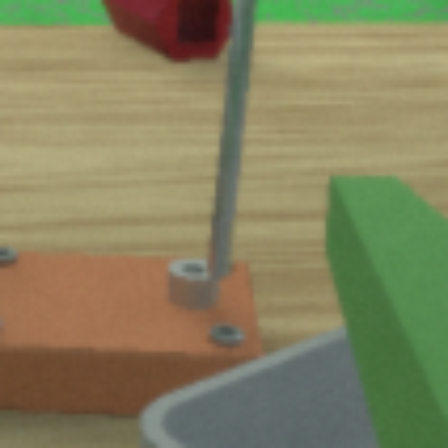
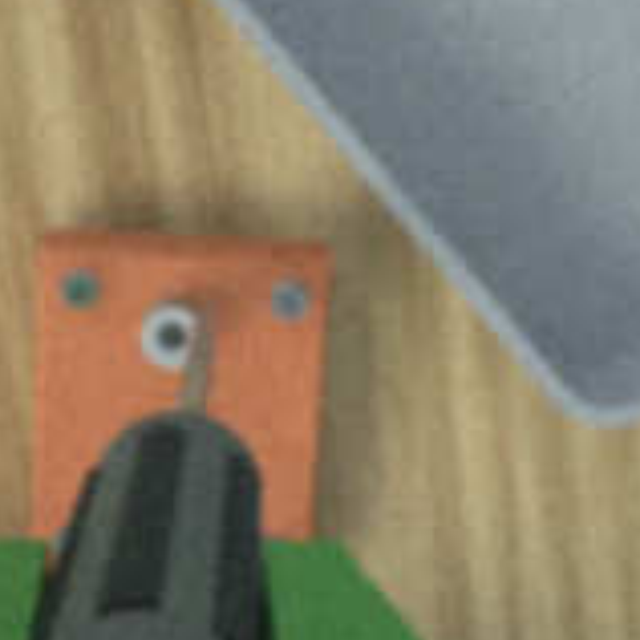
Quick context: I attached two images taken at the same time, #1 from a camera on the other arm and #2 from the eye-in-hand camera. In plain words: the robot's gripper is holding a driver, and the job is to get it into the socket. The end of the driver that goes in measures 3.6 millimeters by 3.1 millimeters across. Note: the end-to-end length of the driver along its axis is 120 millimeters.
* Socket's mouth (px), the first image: [194, 268]
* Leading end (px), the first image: [217, 275]
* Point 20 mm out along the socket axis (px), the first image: [199, 149]
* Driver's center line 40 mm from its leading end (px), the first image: [243, 27]
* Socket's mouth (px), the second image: [172, 338]
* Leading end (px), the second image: [207, 315]
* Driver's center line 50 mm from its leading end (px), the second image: [188, 430]
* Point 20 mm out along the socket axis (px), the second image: [168, 387]
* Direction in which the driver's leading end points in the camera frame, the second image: [0.04, -0.23, 0.97]
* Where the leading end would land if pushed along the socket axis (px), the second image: [207, 313]
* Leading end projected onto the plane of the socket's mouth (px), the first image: [217, 280]
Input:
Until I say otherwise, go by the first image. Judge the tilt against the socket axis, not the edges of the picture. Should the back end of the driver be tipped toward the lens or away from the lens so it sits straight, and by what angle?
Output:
Toward the lens, 2°
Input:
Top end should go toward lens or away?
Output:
toward
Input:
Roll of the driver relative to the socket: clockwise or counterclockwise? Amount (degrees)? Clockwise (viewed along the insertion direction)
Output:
Hard to tell from this view: somewhere between 20 degrees clockwise and 17 degrees counterclockwise. I'd look again from closer, or from another side.
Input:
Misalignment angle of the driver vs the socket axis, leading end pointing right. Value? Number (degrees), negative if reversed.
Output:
-3
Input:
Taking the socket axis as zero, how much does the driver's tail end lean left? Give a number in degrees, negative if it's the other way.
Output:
-3
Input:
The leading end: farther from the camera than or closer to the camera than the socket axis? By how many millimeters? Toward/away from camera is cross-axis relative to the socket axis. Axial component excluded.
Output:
Closer, 4.2 mm
